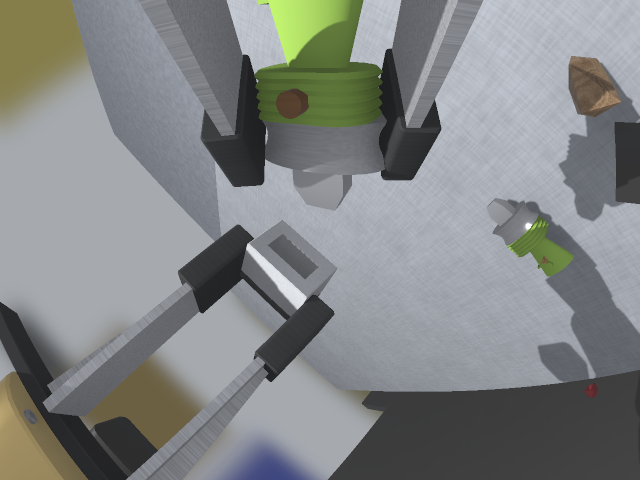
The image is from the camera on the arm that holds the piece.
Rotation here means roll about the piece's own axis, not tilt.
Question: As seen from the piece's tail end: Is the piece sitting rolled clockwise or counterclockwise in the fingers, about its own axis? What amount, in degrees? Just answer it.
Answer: Clockwise, 27°
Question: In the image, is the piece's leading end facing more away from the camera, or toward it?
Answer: Away
